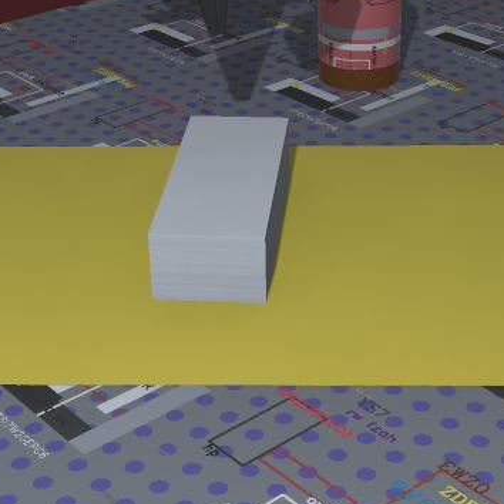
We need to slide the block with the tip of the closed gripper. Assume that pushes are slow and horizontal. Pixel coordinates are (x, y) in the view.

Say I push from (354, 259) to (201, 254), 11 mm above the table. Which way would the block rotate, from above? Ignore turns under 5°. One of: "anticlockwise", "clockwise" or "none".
clockwise
